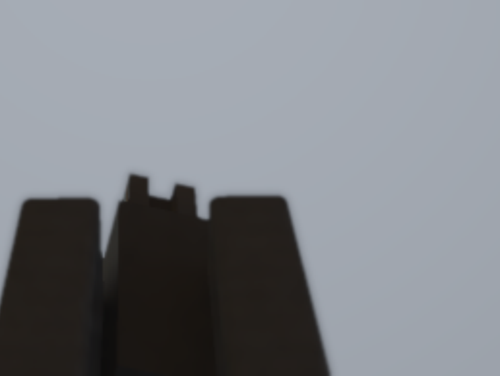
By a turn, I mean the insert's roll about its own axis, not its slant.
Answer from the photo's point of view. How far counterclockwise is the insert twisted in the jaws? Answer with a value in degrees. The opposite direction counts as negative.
-14.3

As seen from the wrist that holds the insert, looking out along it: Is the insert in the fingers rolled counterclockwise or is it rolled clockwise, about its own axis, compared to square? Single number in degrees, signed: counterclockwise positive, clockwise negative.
-14.3

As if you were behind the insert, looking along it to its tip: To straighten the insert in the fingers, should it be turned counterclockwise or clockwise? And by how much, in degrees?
counterclockwise, 14.3 degrees

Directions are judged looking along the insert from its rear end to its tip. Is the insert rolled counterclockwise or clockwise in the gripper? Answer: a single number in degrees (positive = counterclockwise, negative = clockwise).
-14.3
